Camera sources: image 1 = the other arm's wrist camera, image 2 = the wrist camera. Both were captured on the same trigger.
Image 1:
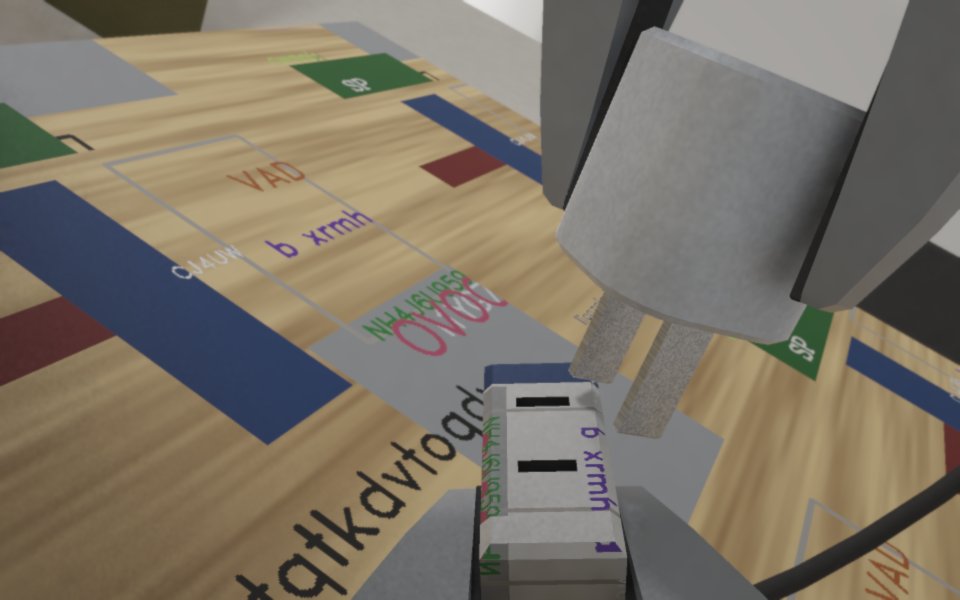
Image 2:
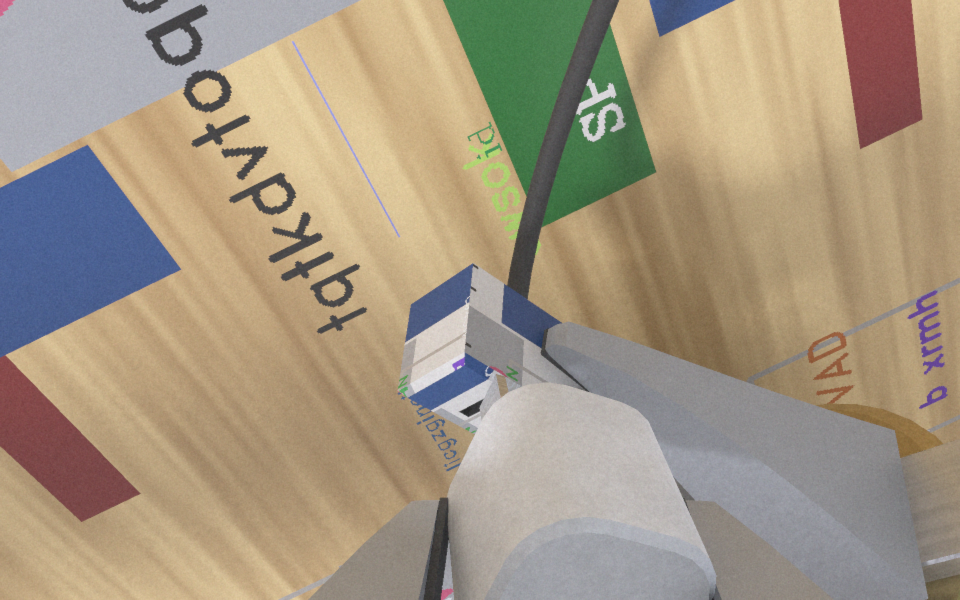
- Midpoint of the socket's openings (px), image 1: [544, 432]
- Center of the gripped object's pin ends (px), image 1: [611, 405]
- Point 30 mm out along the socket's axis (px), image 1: [543, 208]
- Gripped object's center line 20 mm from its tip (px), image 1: [679, 263]
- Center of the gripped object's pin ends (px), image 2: [530, 402]
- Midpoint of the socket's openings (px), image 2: [507, 423]
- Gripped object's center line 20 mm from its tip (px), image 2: [552, 488]
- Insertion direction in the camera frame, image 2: [0.07, -0.77, 0.63]
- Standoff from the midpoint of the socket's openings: 1 mm
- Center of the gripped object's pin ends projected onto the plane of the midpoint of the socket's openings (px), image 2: [531, 394]
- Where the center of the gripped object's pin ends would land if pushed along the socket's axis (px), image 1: [610, 414]
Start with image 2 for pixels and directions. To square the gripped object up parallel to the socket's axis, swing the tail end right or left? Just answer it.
Left
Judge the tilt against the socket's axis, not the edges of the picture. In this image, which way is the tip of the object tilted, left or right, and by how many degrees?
Left, 9 degrees
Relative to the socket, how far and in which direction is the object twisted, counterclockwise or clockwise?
It's twisted 20° counterclockwise.
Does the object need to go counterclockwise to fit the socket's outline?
No
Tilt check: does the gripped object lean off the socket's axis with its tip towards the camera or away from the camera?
Away
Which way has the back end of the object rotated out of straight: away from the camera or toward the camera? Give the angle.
Toward the camera, 23°
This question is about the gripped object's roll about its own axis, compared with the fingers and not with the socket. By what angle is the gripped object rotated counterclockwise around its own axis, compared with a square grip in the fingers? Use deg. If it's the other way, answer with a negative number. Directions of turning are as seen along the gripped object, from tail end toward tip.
-25
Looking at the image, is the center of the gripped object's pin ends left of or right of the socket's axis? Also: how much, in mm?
3 mm right
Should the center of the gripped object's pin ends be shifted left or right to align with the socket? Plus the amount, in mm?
3 mm left
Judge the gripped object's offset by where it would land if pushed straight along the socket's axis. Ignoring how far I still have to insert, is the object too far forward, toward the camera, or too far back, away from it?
It's too far forward.
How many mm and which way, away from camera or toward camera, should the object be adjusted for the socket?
8 mm away from the camera.
